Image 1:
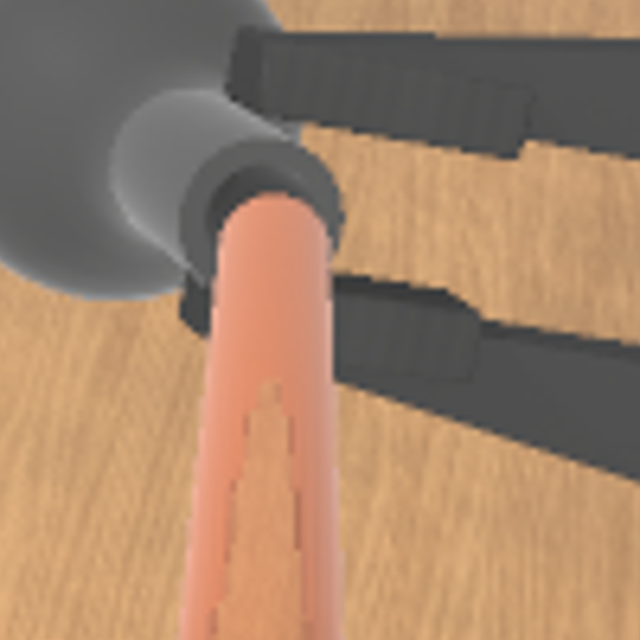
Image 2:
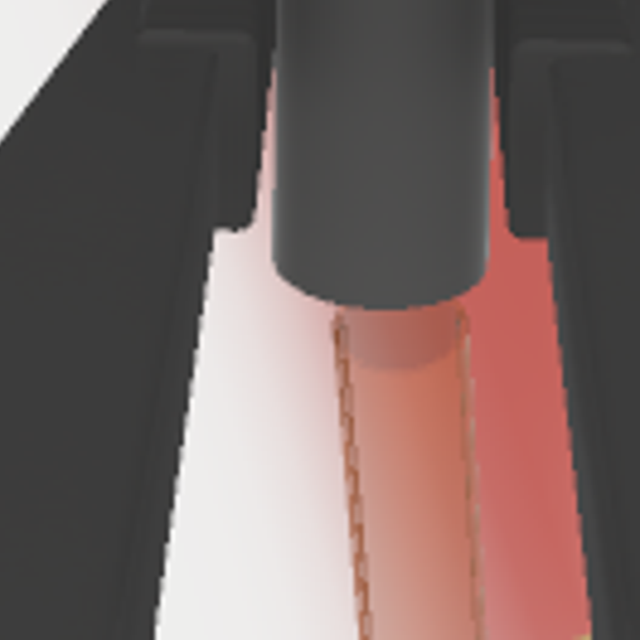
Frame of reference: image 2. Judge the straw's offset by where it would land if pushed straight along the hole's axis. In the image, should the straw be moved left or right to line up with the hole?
Left

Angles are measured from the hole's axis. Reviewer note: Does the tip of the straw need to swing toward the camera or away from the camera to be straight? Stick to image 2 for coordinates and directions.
The tip needs to swing 15° away from the camera.

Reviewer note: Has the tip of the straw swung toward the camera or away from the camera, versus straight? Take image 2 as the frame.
The tip has swung 15° toward the camera.

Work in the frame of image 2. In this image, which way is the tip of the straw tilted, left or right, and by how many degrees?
Left, 4 degrees

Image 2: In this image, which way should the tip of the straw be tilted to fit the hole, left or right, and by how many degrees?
Right, 4 degrees
